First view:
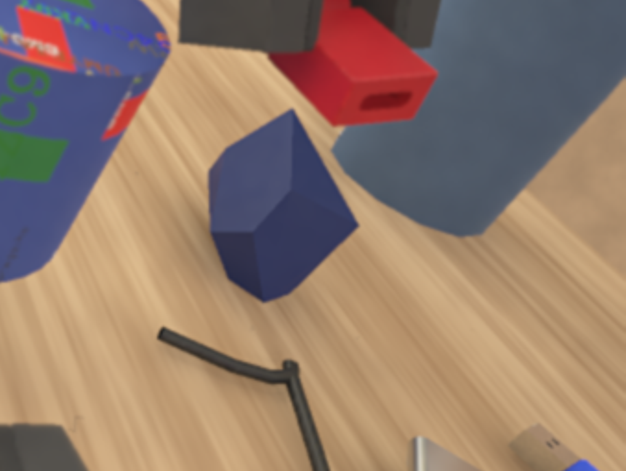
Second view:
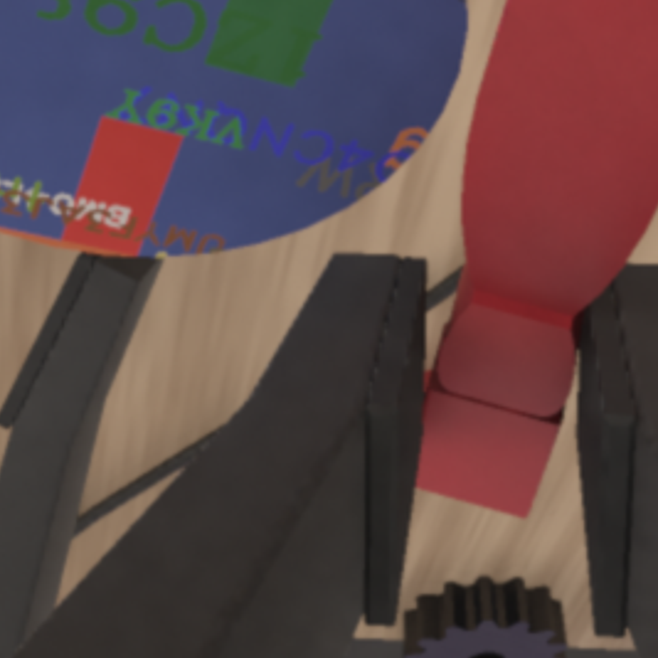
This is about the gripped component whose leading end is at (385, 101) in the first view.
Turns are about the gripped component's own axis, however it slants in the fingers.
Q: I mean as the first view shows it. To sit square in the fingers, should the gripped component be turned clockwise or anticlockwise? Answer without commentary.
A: clockwise

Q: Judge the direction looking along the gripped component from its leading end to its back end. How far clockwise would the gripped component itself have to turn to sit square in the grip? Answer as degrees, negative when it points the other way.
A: 9

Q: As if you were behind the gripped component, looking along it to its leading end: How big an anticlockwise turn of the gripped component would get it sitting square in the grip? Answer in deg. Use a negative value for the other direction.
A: 9
